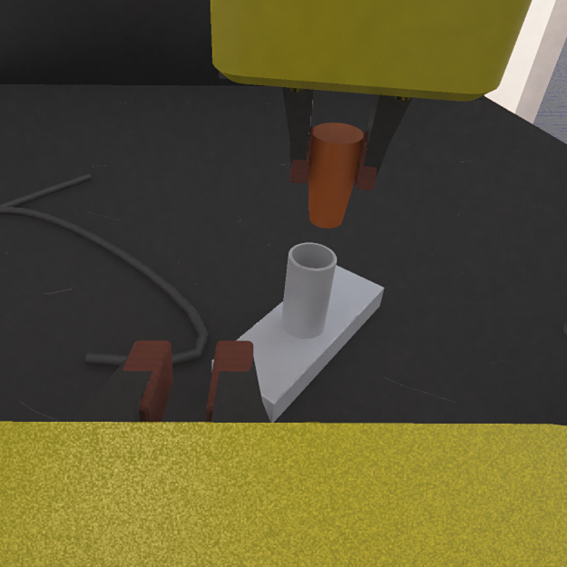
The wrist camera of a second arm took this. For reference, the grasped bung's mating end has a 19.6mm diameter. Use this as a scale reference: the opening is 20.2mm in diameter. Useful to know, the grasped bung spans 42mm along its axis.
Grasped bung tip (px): [325, 219]
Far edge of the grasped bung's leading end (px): [326, 210]
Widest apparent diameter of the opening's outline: 42 px
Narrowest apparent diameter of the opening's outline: 24 px
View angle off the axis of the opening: 55 deg
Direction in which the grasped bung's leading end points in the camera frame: [-0.02, 0.80, 0.60]
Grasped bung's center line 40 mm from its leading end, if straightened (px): [338, 135]
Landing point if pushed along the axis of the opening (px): [319, 256]

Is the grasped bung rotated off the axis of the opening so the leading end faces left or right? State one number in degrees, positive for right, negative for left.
1

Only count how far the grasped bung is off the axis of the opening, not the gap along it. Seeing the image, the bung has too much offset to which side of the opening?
The right

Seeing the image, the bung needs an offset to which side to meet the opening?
The left

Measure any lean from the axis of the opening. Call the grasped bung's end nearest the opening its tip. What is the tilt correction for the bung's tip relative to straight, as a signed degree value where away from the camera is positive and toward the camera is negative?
-3°

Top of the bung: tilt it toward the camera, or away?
Away
